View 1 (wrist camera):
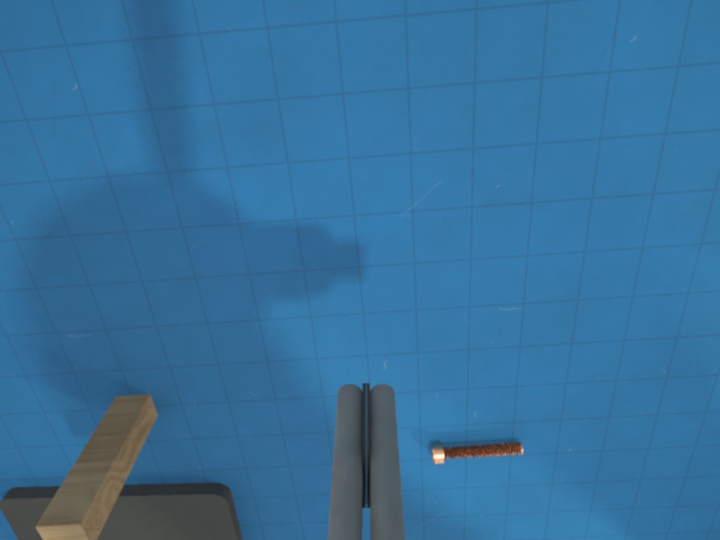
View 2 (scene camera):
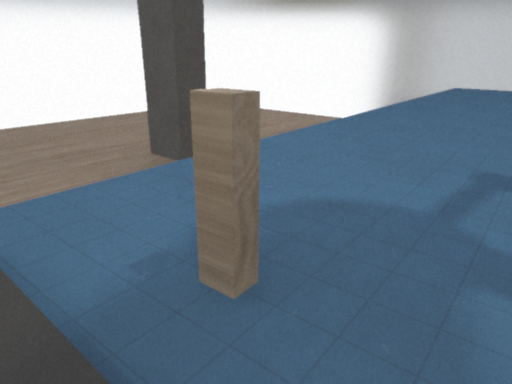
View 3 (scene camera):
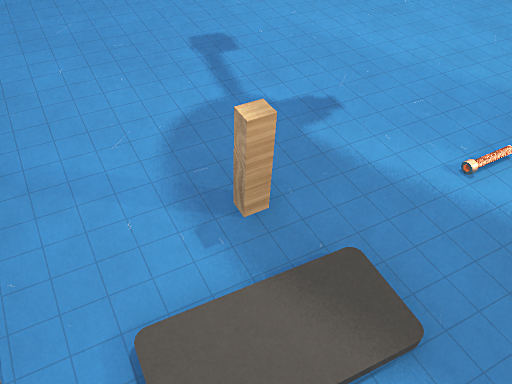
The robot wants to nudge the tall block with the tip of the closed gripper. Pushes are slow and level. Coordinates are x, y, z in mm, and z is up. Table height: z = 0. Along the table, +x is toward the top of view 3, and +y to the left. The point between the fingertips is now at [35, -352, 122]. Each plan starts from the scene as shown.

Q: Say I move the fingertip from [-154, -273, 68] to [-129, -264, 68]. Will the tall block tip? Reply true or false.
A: true

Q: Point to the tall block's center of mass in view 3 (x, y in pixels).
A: [253, 162]

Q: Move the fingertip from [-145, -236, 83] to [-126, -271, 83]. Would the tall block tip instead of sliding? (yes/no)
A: yes

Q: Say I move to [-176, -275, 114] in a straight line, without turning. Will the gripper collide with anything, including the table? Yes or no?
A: No

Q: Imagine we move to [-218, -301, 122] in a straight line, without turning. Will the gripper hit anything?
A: No.

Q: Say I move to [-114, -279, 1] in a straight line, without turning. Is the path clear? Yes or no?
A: No

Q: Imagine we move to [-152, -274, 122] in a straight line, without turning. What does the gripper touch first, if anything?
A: Nothing
